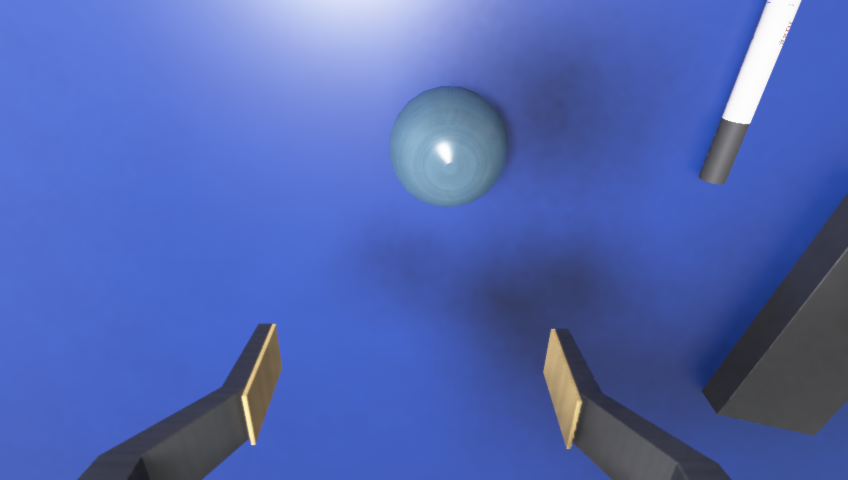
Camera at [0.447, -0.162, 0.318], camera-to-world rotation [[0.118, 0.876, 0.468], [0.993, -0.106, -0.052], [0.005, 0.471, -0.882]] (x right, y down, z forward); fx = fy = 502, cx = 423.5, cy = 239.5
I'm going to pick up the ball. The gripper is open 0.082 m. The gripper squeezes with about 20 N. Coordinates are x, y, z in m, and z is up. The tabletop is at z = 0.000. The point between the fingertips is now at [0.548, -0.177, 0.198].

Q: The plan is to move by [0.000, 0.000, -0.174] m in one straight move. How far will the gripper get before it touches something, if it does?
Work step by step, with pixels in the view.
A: Path of the gripper's tip: [413, 348] to [417, 160]
Height above the table: 0.198 m to 0.024 m
After 0.140 m, a finger hits the ball at [493, 168].
Answer: About 0.140 m

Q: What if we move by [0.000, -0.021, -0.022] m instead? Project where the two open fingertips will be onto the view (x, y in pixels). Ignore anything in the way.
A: [236, 310] and [473, 314]

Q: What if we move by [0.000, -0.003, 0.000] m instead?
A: [269, 347] and [536, 351]

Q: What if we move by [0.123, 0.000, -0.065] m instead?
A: [367, 444] and [520, 446]
